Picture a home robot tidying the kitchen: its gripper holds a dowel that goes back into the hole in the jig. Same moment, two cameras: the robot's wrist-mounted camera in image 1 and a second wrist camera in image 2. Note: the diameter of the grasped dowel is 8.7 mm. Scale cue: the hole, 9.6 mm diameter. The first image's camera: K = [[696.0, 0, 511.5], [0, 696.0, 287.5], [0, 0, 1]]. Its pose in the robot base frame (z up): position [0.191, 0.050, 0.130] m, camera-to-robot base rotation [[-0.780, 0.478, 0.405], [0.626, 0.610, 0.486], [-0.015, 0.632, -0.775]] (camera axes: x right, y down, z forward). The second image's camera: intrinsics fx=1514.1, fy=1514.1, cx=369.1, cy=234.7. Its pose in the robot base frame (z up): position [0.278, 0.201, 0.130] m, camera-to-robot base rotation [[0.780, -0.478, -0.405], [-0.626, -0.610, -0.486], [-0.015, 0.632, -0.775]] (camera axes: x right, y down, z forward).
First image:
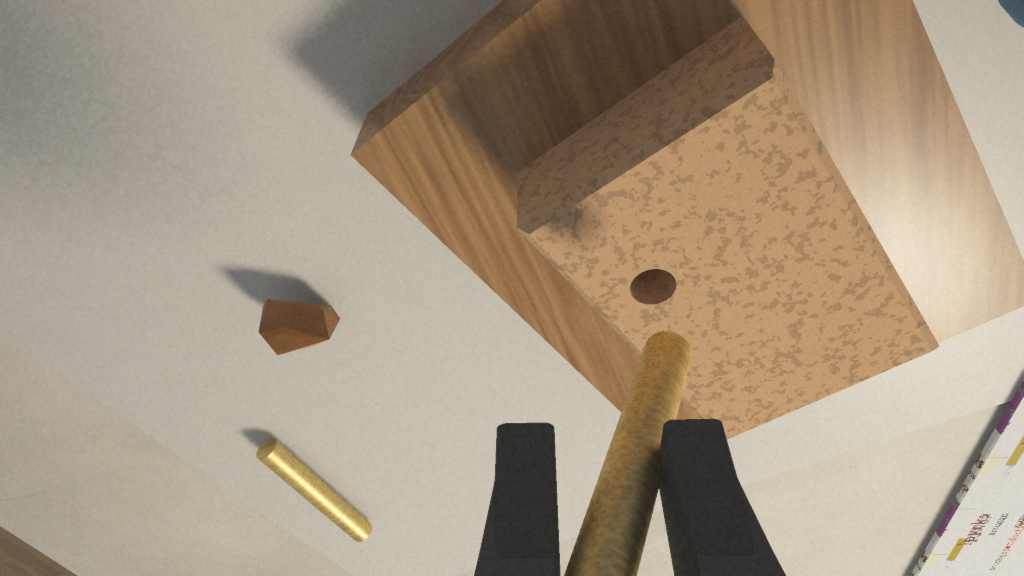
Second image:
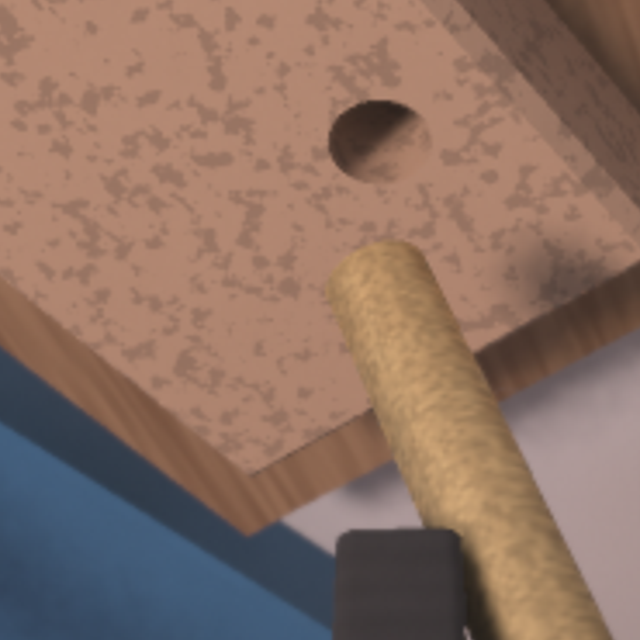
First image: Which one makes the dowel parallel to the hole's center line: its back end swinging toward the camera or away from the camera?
Away
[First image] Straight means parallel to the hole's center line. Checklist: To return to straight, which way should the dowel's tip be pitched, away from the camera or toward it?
The tip should be pitched 13° toward the camera.
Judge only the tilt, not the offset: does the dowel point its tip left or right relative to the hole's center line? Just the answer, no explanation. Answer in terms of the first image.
Right
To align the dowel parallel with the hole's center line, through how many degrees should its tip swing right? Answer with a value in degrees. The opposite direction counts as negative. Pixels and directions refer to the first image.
-17
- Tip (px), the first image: (668, 350)
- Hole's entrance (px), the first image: (653, 287)
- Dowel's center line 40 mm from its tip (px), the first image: (620, 511)
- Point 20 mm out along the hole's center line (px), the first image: (668, 355)
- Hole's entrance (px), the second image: (380, 143)
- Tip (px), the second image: (376, 278)
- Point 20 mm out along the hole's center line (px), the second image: (377, 287)
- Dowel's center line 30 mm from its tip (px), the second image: (517, 587)
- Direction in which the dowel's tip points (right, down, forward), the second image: [-0.32, -0.69, 0.65]
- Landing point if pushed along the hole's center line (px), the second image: (378, 143)
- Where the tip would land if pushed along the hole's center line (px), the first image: (653, 287)
